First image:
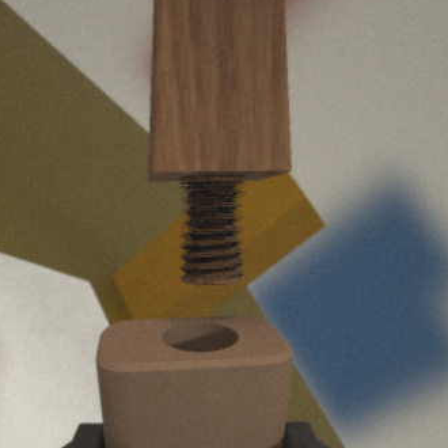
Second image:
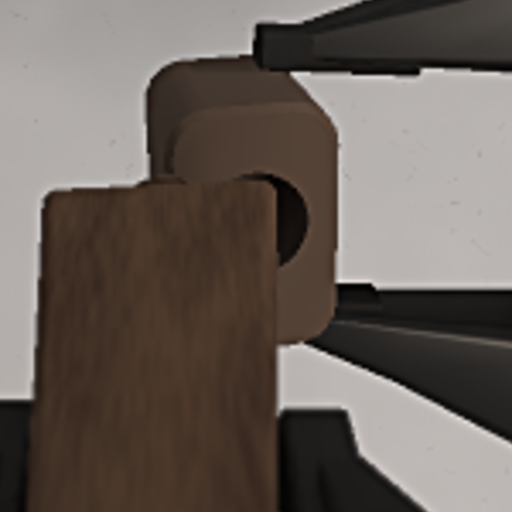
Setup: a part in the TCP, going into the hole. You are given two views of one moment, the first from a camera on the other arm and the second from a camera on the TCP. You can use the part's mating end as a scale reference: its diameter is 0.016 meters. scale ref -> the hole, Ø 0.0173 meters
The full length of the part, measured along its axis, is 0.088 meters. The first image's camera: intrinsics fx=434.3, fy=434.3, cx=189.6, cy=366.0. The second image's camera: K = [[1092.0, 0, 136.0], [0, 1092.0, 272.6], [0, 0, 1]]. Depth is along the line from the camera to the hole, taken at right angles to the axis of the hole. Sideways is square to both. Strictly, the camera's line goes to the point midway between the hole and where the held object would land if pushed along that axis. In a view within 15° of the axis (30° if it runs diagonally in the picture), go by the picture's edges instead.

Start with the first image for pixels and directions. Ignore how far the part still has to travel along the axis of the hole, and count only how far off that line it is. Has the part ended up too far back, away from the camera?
Yes
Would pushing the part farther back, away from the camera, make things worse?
Yes
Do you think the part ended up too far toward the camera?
No
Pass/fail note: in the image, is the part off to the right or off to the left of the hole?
Off to the right
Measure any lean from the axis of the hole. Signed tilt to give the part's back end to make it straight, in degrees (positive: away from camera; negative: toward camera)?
-7°
